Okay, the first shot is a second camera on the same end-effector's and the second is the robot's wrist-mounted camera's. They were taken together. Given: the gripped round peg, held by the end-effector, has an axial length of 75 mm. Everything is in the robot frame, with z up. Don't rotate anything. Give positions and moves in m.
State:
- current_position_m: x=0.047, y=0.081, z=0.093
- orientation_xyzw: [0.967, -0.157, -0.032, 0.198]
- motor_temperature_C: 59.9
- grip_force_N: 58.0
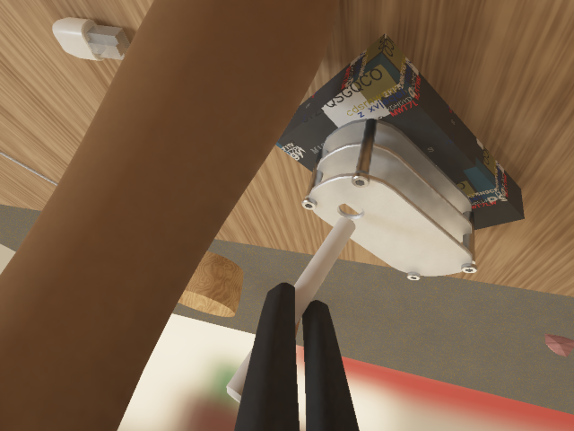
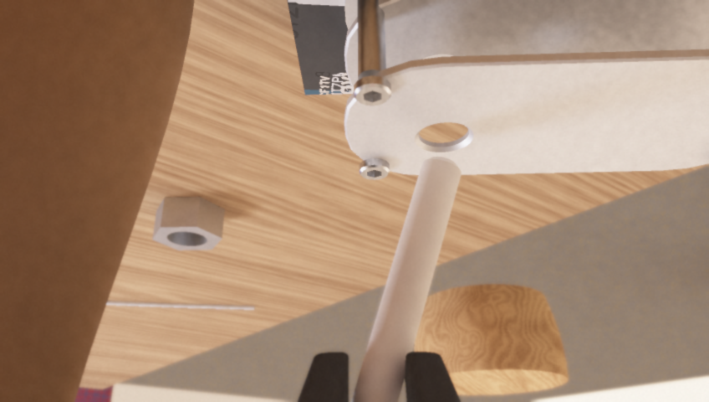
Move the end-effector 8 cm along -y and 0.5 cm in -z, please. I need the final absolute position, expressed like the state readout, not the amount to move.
x=0.047, y=0.001, z=0.088
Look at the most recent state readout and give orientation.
[0.967, -0.157, -0.032, 0.198]
